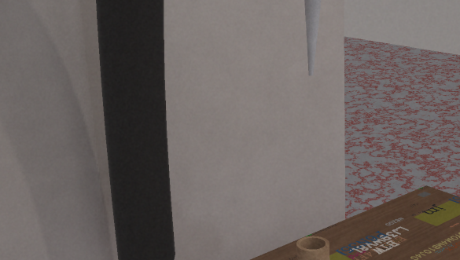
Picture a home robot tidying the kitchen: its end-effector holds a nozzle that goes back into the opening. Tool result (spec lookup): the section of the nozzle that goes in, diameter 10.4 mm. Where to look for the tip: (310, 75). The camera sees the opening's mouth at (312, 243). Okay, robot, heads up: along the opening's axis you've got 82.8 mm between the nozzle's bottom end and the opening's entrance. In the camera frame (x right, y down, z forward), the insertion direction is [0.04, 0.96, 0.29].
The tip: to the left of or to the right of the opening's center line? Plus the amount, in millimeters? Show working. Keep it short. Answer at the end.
Tip at (310, 75), opening at (312, 243)
Gap along the axis ≈ 82.8 mm
Pushed straight in, it lands at (314, 238)
Its miss has a component of 1.7 px to the right
Scale that way ≈ 2.05 px/mm
Offset = 1.7 / 2.05 = 0.8 mm
Answer: 0.8 mm right

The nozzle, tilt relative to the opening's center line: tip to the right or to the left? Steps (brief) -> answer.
Tip at (310, 75)
30 mm back along its center line: (312, 9)
If it were straight, that would be at (309, 9)
The difference has a component of 3.0 px to the right
At about 2.25 px/mm, that's 3.0 / 2.25 = 1.3 mm
Its top leans asin(1.3 / 30) = 2° that way, so its tip points to the left
Answer: Left

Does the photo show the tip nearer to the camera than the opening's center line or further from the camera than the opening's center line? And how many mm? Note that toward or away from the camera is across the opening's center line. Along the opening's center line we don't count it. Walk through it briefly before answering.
Tip at (310, 75), opening at (312, 243)
Gap along the axis ≈ 82.8 mm
Pushed straight in, it lands at (314, 238)
Its miss has a component of 4.8 px further from the camera
Scale that way ≈ 0.94 px/mm
Offset = 4.8 / 0.94 = 5.1 mm
Answer: 5.1 mm further
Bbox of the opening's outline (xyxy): [300, 237, 325, 249]
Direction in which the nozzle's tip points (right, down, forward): [-0.01, 0.96, 0.29]
